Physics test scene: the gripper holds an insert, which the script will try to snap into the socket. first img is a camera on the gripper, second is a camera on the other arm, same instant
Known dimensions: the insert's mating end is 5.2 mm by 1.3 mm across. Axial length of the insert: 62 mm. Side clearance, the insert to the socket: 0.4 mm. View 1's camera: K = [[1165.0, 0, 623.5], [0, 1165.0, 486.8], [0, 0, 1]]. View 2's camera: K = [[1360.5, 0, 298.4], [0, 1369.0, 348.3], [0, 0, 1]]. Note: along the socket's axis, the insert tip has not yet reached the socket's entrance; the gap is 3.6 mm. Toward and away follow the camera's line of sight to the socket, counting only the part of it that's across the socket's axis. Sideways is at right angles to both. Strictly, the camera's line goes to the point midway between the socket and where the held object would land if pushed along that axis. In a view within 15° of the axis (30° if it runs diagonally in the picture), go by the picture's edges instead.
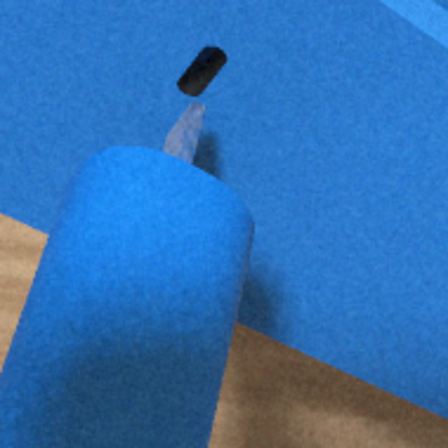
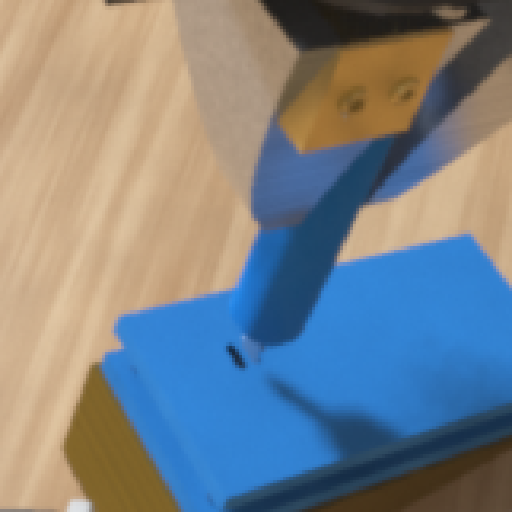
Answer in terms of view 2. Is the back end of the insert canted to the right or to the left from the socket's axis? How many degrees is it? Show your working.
Tip at [250, 353]
30 mm back along its center line: [299, 240]
If it were straight, that would be at [305, 240]
The difference has a component of 4.8 px to the left
At about 6.11 px/mm, that's 4.8 / 6.11 = 0.8 mm
Its back end leans asin(0.8 / 30) = 2° that way, so its tip points to the right
Answer: left, 2°
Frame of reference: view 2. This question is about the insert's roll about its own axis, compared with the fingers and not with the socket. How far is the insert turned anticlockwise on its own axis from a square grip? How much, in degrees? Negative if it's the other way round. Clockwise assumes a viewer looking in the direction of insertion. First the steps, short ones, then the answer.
Across its tip, its midline runs from [243, 343] to [257, 364]
Square in the fingers, that would run from [243, 343] to [257, 364]
So it's rolled about 0°
Answer: 0
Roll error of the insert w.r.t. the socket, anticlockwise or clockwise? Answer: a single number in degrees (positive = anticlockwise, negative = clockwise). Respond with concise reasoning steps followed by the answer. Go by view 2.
Across its tip, its midline runs from [243, 343] to [257, 364]
Matched to the socket, that would run from [243, 342] to [257, 364]
So it's rolled about 1° anticlockwise
Answer: 1
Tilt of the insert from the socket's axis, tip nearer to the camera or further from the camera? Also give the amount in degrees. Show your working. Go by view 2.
Tip at [250, 353]
30 mm back along its center line: [299, 240]
If it were straight, that would be at [305, 240]
The difference has a component of 3.1 px nearer to the camera
At about 4.07 px/mm, that's 3.1 / 4.07 = 0.8 mm
Its back end leans asin(0.8 / 30) = 2° that way, so its tip points further from the camera
Answer: further, 2°
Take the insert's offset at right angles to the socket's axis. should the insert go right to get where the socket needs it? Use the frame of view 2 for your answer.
no
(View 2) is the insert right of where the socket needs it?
yes
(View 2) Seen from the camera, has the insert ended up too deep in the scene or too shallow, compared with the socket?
Too shallow
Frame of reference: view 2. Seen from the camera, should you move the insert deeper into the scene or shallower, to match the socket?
Deeper
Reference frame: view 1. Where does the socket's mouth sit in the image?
[201, 71]
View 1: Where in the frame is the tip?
[186, 122]
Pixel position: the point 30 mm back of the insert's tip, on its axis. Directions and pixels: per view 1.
[99, 431]
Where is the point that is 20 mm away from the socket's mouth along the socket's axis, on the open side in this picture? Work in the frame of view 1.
[159, 262]
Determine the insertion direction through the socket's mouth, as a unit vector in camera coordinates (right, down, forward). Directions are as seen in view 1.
[-0.04, -0.85, 0.52]
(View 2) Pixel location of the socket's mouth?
[236, 356]
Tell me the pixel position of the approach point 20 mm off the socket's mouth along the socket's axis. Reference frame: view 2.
[270, 284]
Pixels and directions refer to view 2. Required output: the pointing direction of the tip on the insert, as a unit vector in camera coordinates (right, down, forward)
[-0.29, 0.61, 0.73]
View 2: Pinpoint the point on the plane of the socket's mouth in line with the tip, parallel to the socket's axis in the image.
[244, 365]
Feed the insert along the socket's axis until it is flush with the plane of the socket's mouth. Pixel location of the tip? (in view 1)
[193, 91]
